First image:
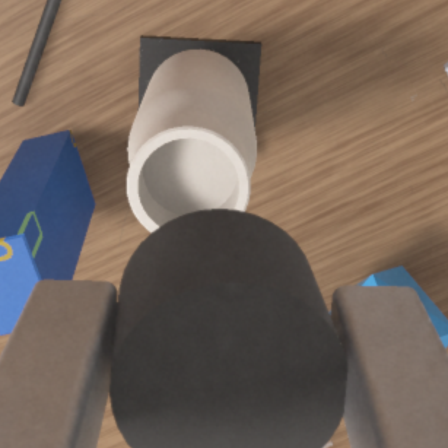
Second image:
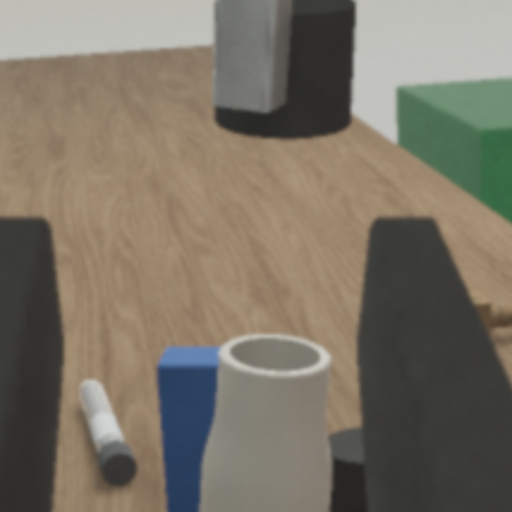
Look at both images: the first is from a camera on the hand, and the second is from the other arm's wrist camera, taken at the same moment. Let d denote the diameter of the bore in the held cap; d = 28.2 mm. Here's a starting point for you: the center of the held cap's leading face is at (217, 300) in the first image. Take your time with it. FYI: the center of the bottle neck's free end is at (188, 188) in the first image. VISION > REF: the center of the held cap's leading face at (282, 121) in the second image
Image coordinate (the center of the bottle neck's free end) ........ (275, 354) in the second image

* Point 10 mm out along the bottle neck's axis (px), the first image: (186, 202)
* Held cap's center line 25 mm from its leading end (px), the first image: (229, 385)
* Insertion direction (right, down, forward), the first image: [0.03, -0.38, 0.93]
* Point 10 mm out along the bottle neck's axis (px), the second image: (277, 315)
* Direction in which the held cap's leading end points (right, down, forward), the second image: [0.00, 0.92, 0.39]
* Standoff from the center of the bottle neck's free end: 58.7 mm
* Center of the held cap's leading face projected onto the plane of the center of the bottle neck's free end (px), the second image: (266, 362)
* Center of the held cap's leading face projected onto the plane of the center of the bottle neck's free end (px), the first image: (217, 188)
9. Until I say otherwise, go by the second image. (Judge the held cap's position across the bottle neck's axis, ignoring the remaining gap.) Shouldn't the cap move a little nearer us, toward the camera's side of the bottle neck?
No
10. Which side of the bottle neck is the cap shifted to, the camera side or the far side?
The camera side, 6.1 mm.
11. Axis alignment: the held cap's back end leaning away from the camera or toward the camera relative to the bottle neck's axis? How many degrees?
Toward, 3 deg
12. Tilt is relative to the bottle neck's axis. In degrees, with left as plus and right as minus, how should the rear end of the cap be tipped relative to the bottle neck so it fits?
-2°
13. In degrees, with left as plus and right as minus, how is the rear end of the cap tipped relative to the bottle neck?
+2°
